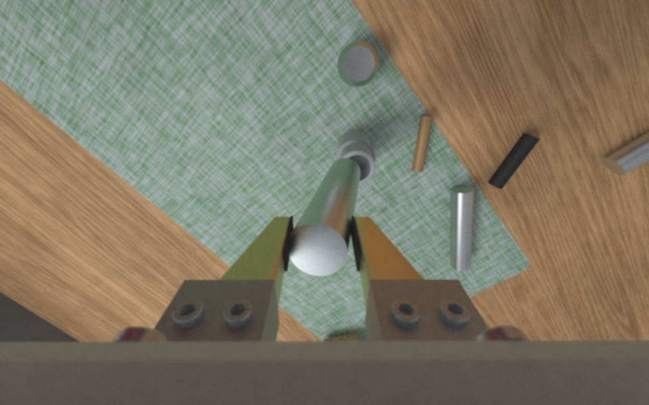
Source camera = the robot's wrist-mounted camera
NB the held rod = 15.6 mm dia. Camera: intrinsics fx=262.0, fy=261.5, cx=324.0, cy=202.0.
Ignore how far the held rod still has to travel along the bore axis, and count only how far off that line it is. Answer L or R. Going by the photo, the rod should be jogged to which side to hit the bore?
R
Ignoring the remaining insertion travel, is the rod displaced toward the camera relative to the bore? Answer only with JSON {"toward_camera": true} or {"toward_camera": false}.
{"toward_camera": true}
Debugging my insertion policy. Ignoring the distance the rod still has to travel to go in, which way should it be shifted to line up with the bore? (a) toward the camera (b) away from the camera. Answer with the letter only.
b
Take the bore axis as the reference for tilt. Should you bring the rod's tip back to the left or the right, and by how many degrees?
The left, 6°
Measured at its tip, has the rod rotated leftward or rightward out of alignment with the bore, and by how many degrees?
Rightward, 6°
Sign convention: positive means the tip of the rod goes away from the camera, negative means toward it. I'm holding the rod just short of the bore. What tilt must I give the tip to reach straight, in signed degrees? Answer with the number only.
-5
